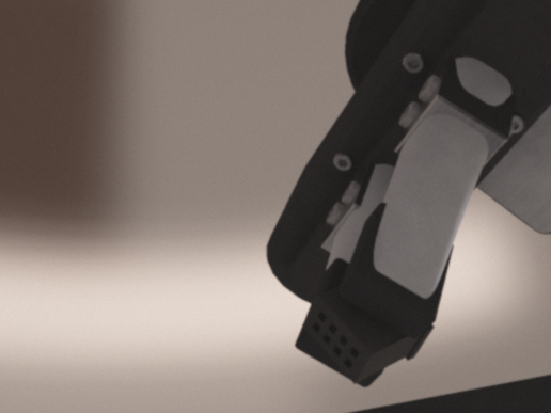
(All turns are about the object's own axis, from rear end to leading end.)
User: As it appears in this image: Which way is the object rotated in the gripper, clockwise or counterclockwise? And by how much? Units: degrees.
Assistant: counterclockwise, 10 deg

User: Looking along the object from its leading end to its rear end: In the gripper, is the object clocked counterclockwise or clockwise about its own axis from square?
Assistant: counterclockwise
